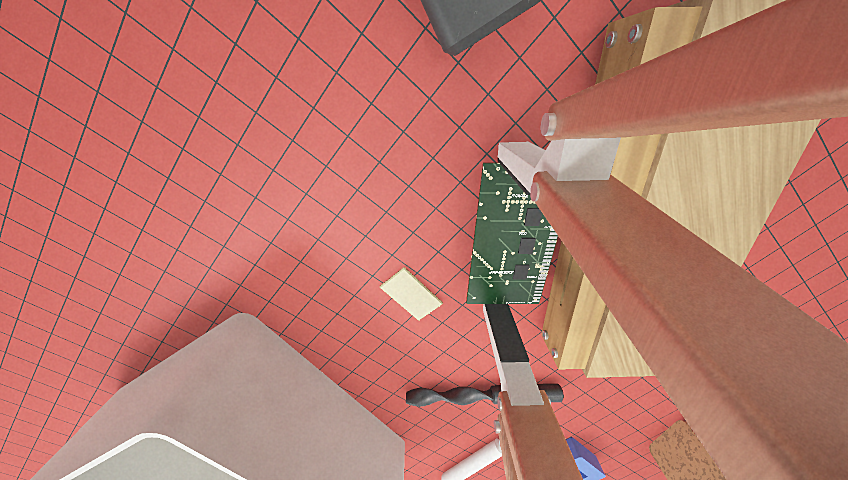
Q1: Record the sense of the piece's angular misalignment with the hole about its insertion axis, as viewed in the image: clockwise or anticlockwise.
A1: clockwise
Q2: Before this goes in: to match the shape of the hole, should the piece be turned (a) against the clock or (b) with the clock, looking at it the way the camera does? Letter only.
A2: a
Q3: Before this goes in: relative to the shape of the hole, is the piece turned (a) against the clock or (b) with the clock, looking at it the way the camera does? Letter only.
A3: b
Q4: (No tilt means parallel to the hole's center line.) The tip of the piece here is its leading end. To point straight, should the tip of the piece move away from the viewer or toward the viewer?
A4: toward
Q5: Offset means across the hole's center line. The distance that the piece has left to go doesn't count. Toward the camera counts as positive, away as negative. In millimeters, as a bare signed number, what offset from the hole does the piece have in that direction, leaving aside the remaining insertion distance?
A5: -1.7
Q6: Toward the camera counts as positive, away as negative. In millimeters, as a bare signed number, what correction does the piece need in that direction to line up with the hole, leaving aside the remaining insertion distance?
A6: 1.7
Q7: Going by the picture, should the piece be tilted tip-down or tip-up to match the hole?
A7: tip-up
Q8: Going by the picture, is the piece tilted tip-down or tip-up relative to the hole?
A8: tip-down
